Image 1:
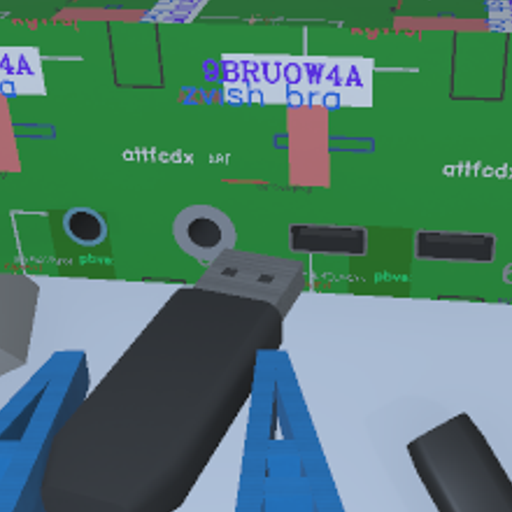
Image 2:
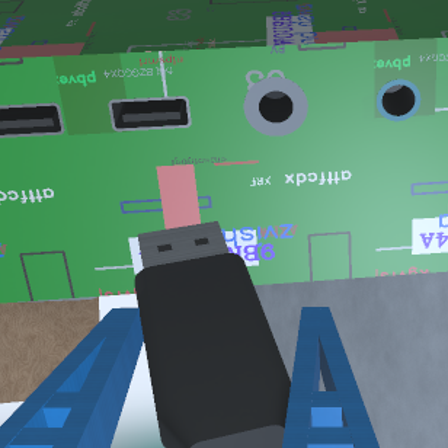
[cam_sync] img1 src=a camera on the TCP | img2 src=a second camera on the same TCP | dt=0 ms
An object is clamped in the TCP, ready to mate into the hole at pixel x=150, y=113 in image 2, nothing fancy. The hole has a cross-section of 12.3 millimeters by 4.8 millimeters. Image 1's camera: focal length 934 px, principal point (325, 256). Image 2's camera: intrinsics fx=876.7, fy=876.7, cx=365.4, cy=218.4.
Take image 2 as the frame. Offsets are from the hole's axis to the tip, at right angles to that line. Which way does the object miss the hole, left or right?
right
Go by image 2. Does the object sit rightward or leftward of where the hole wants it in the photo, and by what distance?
Rightward, 8.3 mm
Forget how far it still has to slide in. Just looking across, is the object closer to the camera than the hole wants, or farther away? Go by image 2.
farther away
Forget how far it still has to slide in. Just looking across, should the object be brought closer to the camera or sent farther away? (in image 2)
closer
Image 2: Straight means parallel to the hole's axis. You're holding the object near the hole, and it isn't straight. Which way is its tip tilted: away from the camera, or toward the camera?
away
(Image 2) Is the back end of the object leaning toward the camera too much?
Yes
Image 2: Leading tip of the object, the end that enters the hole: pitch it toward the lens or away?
Toward the lens
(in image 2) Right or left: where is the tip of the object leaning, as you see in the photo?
left
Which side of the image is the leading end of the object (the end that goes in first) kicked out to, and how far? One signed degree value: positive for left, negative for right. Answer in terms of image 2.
11°
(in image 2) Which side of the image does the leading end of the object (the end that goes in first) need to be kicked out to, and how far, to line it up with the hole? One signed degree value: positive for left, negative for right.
-11°
